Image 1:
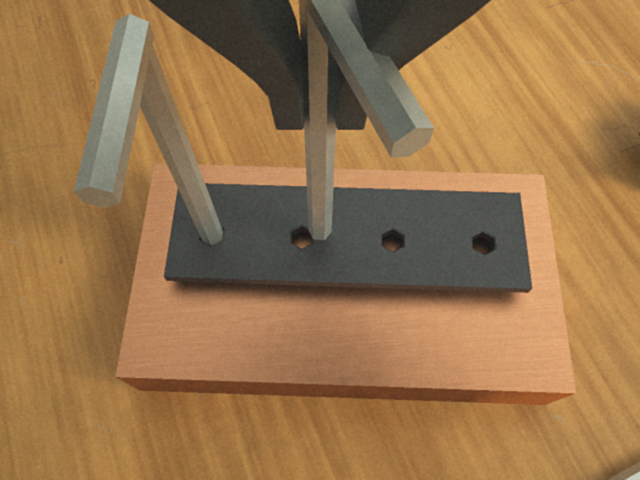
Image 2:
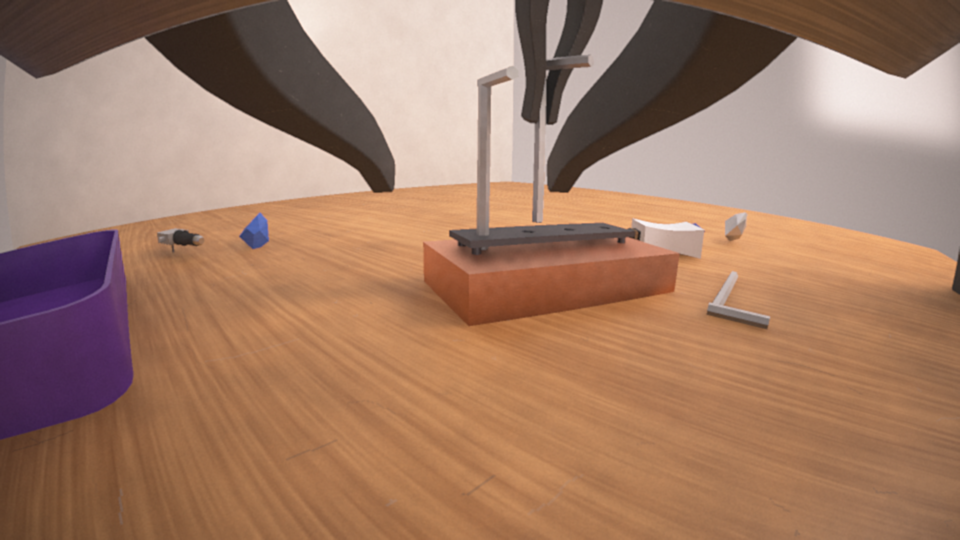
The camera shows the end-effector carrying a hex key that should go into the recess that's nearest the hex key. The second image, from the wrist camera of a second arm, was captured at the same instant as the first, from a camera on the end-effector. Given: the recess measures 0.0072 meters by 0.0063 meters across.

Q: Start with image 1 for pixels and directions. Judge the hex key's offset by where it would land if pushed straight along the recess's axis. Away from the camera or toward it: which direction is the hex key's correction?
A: Away from the camera.
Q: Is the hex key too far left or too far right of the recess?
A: right
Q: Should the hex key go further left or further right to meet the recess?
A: left
